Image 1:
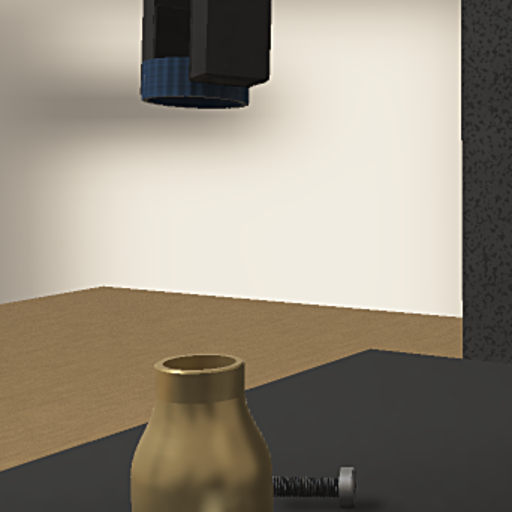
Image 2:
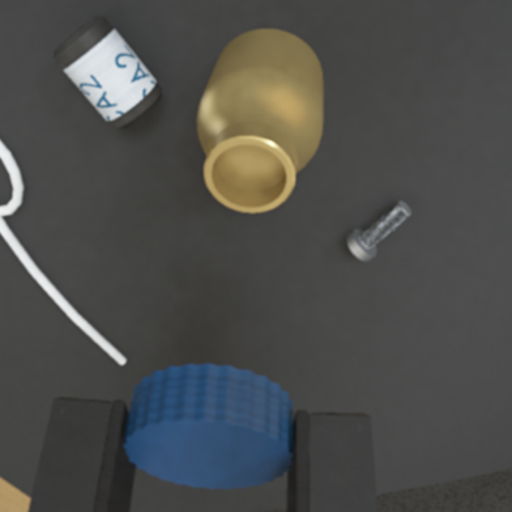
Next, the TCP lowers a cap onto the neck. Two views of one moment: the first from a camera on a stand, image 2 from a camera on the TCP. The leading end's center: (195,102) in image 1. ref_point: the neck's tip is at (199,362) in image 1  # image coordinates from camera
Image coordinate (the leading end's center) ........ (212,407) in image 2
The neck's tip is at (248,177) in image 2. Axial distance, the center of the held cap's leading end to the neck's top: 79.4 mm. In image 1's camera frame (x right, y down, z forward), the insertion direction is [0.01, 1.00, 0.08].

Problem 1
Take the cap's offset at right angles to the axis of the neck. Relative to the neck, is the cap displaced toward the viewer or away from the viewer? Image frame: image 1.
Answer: Away from the viewer

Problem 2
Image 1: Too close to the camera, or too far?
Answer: Too far.

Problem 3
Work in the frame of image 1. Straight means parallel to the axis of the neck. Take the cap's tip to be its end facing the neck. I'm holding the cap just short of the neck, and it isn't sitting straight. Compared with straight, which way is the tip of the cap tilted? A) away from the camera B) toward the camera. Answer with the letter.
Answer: B

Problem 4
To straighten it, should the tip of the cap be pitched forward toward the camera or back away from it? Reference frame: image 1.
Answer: The tip should be pitched back away from the camera.
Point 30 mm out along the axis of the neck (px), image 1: (197,265)
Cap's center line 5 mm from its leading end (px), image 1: (195,86)
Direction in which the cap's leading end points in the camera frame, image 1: [-0.03, 1.00, -0.02]
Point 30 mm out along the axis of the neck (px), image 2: (236,241)
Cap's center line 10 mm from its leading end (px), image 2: (208,453)
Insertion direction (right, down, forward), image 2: [0.12, -0.71, 0.70]
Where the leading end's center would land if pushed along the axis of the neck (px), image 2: (253,181)
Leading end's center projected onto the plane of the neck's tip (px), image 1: (201,361)

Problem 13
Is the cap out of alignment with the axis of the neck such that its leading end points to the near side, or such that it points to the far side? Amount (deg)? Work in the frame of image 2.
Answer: Near side, 4°

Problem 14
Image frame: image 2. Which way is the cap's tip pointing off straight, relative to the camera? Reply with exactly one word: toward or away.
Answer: toward

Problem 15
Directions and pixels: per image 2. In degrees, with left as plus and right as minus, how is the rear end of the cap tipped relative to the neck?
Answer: -5°
